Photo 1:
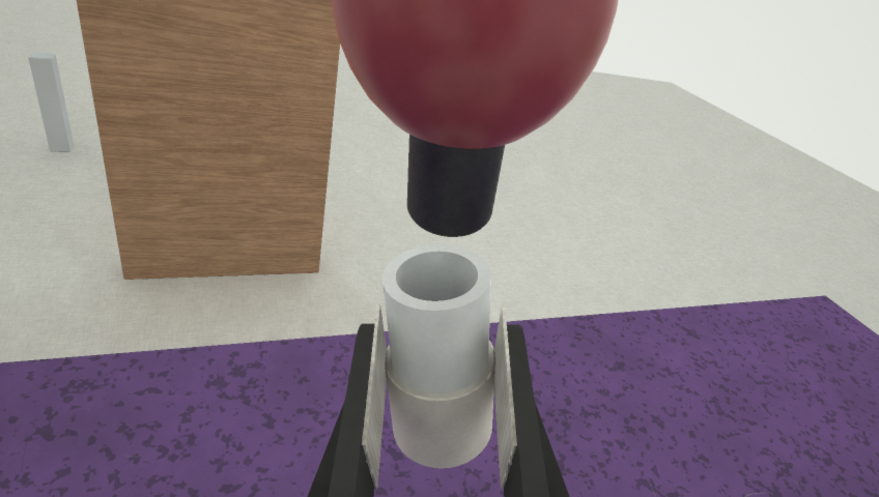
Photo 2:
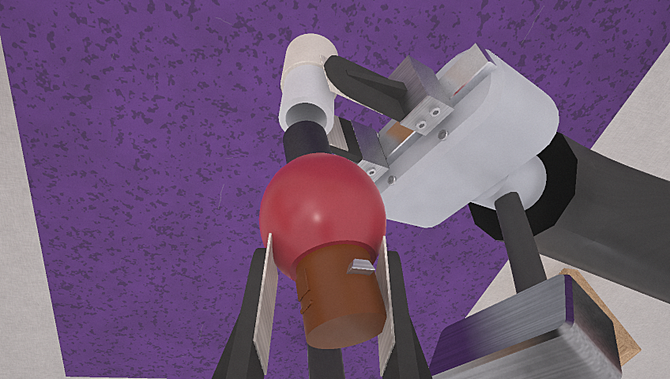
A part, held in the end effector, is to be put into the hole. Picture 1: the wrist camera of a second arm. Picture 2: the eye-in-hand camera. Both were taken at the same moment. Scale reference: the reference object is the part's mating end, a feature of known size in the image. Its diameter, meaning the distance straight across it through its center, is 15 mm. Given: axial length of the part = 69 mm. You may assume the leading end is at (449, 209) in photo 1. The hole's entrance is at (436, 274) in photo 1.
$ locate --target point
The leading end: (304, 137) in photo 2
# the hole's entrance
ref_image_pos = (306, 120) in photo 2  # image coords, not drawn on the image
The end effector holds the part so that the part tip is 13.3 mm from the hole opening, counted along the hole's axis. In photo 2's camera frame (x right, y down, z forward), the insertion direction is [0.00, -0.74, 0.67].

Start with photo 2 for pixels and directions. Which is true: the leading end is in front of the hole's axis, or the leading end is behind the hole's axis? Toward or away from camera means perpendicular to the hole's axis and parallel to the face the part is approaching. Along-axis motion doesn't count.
In front
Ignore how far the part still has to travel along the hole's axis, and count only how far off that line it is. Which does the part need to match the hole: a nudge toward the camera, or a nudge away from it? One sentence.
It needs a nudge away from the camera.
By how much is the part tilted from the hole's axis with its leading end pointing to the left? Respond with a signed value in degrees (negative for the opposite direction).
+12
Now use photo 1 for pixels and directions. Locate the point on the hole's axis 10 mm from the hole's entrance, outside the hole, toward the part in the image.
(435, 229)
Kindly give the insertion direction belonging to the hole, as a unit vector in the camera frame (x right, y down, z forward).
[0.02, 0.83, 0.56]
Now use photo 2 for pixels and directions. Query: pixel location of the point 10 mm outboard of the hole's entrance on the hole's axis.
(304, 137)
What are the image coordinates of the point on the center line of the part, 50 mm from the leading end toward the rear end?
(332, 262)
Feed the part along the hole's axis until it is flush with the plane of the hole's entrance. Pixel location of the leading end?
(306, 113)
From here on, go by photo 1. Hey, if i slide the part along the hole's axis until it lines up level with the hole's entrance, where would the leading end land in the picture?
(450, 269)
